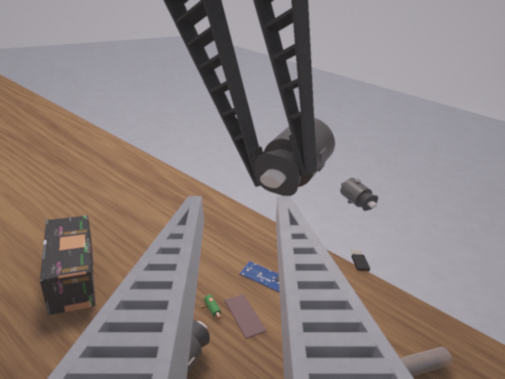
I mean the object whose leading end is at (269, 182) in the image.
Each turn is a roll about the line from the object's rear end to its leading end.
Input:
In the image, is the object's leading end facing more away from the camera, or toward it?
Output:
toward
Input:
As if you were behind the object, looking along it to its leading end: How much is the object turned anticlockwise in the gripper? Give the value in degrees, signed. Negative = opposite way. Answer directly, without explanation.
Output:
30
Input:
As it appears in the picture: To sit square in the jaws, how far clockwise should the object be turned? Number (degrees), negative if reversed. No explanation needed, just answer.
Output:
-30
